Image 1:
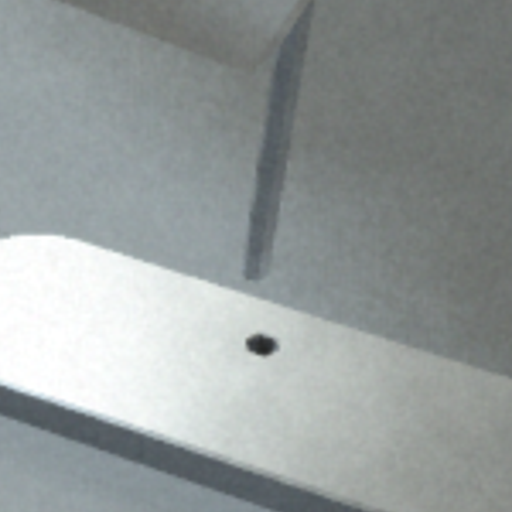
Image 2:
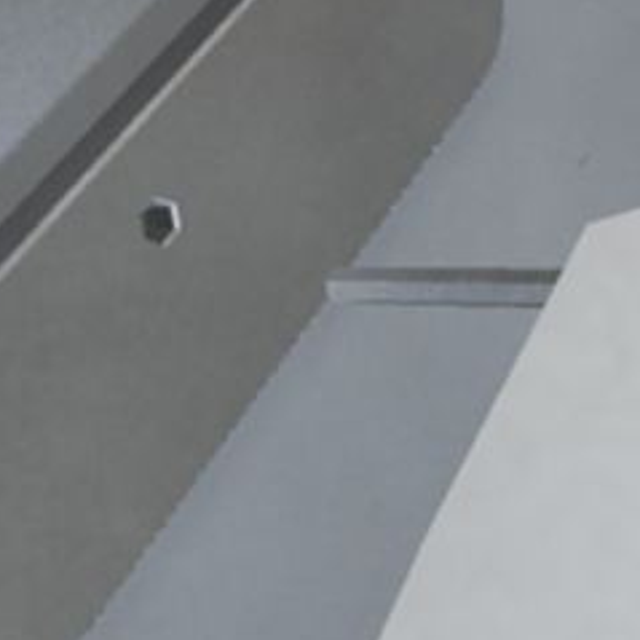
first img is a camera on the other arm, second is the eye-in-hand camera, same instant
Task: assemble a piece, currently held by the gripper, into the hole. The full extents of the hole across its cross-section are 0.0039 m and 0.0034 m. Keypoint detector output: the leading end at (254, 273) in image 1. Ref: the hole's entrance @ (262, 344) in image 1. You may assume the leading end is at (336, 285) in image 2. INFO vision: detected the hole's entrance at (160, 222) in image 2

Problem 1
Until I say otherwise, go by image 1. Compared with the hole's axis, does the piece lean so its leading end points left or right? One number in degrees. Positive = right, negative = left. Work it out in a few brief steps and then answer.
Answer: Leading end at (254, 273)
30 mm back along its center line: (292, 33)
If it were straight, that would be at (292, 33)
The difference has a component of 0.0 px left
At about 10.4 px/mm, that's 0.0 / 10.4 = 0.0 mm
Its rear end leans asin(0.0 / 30) = 0° that way
Final answer: 0
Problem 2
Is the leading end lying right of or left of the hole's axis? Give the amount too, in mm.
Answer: 2.2 mm left
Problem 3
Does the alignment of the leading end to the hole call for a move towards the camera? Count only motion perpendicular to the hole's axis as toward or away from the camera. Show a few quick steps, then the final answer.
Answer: Image 1: leading end at (254, 273), hole at (262, 344)
Image 2: leading end at (336, 285), hole at (160, 222)
Let g be the gap along the axis, d the offset away from image 1's camera, and s the offset to the right in image 1
s ≈ -2.2 mm
In image 1 it looks 7.4 mm out along the axis: 0.74 g + 0.67 d = 7.4
In image 2 it looks 13.7 mm out along the axis: 0.65 g - 0.65 d + 0.4 s = 13.7
Solving: g = 15.9 mm, d = -6.5 mm
Final answer: No
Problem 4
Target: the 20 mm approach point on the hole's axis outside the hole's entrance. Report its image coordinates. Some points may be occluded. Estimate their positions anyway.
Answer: (285, 208)
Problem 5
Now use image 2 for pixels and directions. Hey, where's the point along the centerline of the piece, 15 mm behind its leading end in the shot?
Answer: (478, 287)
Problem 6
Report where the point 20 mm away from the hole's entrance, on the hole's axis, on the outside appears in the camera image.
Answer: (333, 220)
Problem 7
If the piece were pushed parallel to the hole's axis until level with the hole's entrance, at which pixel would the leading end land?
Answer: (201, 283)
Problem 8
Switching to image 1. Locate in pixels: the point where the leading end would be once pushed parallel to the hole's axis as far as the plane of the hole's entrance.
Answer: (237, 380)
